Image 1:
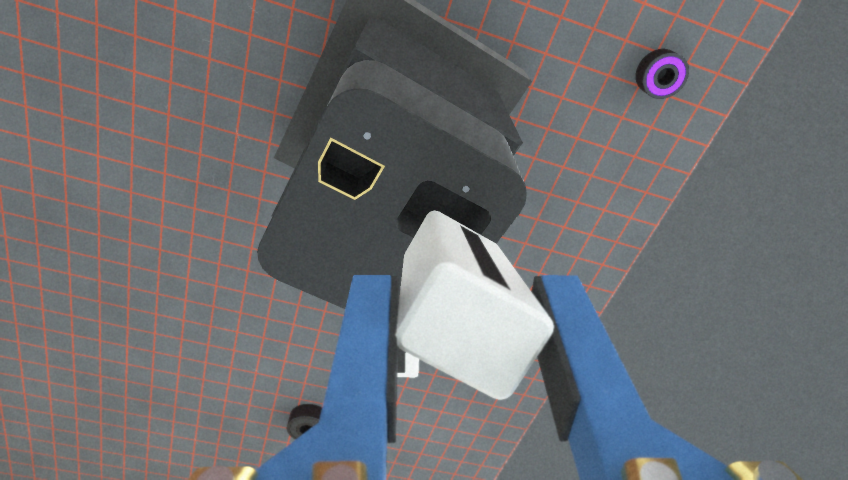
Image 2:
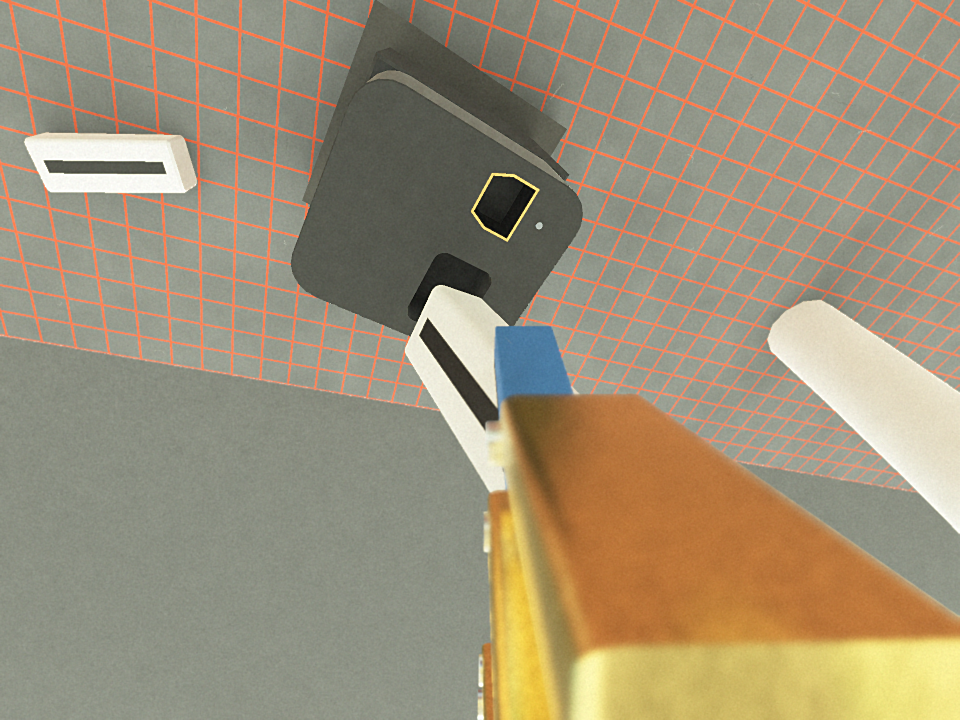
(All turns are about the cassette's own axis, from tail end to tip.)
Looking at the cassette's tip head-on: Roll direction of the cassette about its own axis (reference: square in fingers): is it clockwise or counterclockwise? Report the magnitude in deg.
counterclockwise, 29°
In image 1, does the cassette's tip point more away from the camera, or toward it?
away
